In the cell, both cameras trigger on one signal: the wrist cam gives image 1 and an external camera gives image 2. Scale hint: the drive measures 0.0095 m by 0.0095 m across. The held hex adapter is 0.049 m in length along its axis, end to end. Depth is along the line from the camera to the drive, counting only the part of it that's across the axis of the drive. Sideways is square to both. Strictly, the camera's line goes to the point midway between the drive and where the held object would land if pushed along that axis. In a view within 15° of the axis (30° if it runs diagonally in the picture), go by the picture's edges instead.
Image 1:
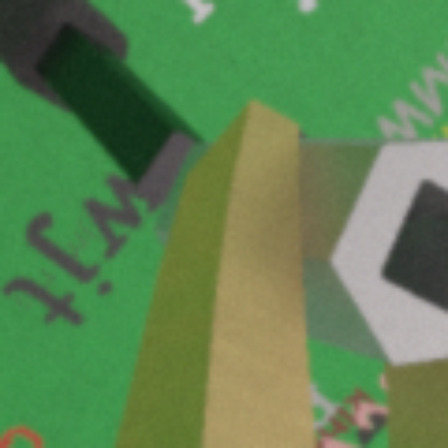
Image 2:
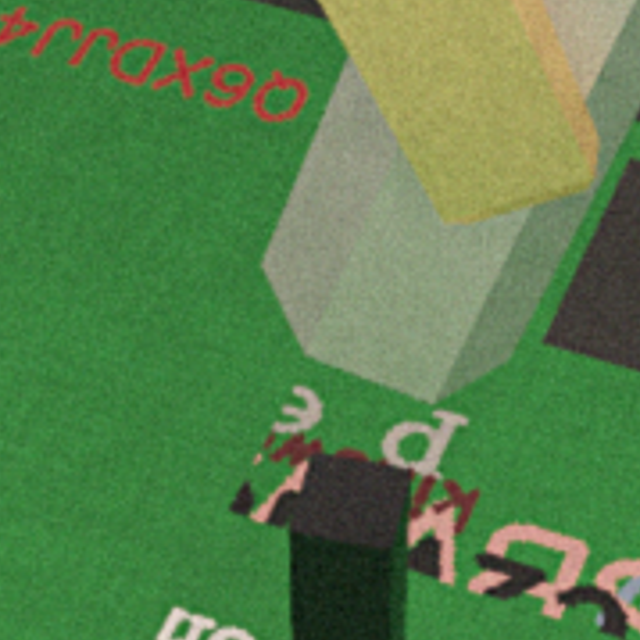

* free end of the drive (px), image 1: (182, 175)
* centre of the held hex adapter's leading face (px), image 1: (240, 221)
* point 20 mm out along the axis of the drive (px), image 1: (241, 238)
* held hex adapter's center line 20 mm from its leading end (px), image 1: (309, 230)
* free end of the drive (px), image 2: (350, 499)
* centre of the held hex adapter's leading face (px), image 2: (384, 314)
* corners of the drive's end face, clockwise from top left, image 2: (311, 450), (413, 469), (391, 550), (286, 530)
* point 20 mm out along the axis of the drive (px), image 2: (352, 351)
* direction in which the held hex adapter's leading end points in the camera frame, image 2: [-0.30, 0.72, 0.63]
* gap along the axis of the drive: 22.0 mm
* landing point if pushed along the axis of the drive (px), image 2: (380, 479)
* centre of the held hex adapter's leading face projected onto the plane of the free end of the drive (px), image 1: (174, 153)
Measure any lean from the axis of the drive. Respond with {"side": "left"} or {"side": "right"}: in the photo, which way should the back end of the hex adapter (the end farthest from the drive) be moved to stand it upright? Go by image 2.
{"side": "left"}
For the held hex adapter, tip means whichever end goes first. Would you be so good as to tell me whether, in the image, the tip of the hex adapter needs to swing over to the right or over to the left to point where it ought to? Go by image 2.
It needs to swing 19.3° over to the right.
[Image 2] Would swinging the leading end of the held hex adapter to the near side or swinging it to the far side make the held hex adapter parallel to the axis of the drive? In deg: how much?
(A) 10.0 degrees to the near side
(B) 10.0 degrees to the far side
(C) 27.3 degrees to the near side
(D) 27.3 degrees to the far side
B
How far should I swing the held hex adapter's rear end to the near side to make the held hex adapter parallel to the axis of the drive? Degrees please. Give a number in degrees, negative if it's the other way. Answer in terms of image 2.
10.0
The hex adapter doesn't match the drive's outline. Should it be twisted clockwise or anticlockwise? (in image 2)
clockwise
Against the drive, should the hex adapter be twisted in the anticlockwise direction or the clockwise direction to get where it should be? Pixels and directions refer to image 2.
clockwise
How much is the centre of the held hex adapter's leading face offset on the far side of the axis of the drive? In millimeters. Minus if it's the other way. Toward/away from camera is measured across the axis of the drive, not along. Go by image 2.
2.4
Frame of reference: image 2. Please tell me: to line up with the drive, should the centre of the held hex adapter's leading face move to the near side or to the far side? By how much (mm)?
near side, 2.4 mm
